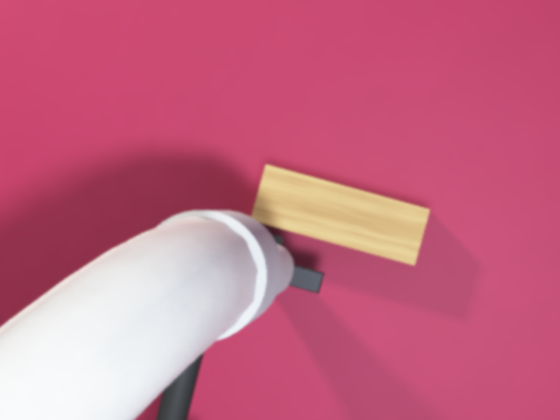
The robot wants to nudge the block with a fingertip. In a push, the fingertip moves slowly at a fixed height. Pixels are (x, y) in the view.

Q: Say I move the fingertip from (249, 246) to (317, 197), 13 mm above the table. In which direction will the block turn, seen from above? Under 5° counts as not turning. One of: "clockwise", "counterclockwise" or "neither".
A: clockwise
